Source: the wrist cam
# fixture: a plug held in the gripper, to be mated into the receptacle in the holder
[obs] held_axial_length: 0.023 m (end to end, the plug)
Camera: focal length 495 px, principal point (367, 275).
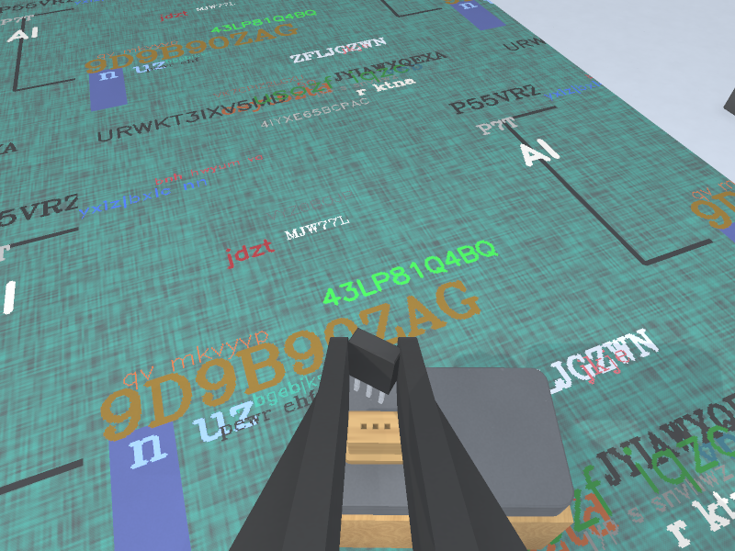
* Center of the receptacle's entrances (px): (375, 426)
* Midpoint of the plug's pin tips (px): (368, 395)
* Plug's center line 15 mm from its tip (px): (373, 363)
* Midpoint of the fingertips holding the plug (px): (372, 364)
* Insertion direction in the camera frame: [0.02, 0.64, 0.77]
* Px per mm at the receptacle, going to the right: 3.4
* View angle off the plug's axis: 29°
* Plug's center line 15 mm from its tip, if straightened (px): (367, 366)
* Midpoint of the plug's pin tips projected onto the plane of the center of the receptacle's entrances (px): (370, 435)
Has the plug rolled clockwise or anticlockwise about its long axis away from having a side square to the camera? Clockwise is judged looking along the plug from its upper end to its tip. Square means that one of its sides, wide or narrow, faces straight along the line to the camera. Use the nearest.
Clockwise
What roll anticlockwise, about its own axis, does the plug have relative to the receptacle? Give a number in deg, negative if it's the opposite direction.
-27
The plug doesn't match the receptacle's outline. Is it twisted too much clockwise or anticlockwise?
clockwise
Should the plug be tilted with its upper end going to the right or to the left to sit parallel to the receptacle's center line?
Left
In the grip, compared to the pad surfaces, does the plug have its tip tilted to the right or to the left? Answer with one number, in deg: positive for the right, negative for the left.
-4
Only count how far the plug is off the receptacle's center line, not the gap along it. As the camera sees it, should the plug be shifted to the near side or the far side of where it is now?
the far side
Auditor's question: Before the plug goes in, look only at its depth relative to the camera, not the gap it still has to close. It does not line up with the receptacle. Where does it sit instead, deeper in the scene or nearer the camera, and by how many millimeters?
Nearer the camera, 2.8 mm
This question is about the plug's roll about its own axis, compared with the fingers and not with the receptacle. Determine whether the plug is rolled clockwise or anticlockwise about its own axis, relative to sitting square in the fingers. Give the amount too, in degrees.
28° clockwise
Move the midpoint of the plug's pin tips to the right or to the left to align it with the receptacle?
Right
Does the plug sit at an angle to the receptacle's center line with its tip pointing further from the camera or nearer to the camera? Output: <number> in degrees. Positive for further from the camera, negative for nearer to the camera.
-3
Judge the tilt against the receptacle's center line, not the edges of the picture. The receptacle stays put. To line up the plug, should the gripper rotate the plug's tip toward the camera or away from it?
Rotate the tip 3° away from the camera.
